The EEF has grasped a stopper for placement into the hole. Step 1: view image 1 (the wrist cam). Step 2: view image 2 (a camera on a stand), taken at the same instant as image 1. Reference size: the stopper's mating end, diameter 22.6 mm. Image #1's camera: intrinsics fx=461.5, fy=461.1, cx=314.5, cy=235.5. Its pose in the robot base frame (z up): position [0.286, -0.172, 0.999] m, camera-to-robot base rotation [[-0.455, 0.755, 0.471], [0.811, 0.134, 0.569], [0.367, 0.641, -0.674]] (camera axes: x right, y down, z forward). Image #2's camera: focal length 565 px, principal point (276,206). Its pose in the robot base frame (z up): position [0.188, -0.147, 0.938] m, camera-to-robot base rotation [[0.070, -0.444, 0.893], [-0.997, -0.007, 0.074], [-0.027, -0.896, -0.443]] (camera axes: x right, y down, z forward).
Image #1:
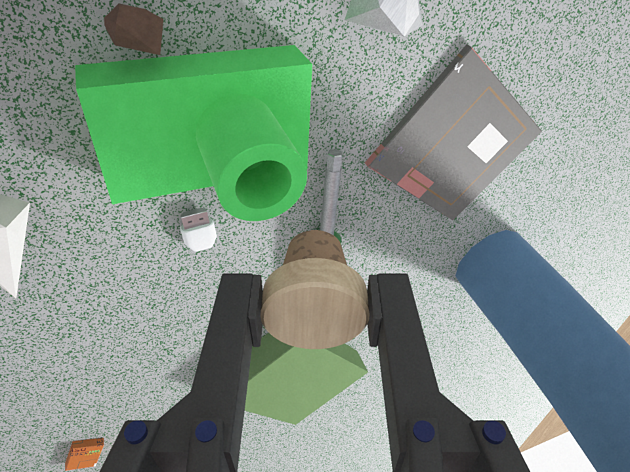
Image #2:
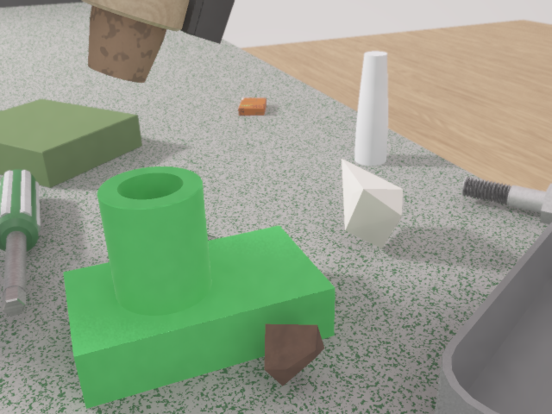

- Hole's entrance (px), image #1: (264,185)
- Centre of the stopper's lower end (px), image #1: (314,249)
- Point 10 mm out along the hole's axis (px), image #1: (271,200)
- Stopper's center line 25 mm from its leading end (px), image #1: (314,309)
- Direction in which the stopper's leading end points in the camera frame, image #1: [0.00, -0.68, 0.73]
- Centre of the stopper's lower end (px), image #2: (116,73)
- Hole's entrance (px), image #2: (150,185)
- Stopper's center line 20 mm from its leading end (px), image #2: (132,9)
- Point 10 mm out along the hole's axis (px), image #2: (146,158)
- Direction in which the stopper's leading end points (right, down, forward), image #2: [-0.31, 0.91, 0.28]
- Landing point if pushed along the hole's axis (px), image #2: (134,188)
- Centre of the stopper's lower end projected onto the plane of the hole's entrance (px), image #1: (277,182)
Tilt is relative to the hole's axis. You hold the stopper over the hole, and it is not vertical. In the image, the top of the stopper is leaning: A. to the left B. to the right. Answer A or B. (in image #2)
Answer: B
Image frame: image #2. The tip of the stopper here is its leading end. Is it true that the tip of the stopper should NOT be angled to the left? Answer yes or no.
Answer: yes
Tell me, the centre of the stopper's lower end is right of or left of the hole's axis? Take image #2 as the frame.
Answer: Left
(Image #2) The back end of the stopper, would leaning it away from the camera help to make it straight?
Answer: No
